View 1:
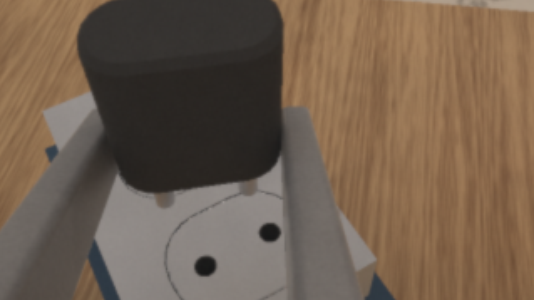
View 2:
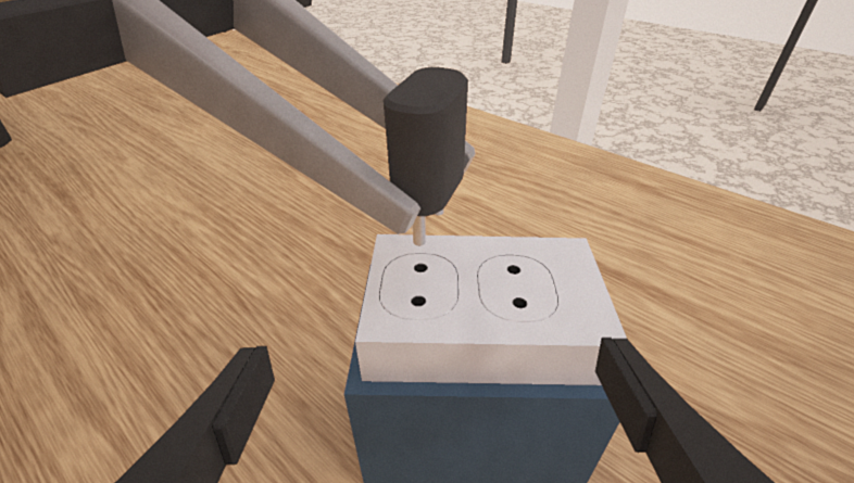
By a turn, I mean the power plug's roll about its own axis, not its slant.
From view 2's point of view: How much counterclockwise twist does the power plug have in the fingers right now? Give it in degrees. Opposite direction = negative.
+9
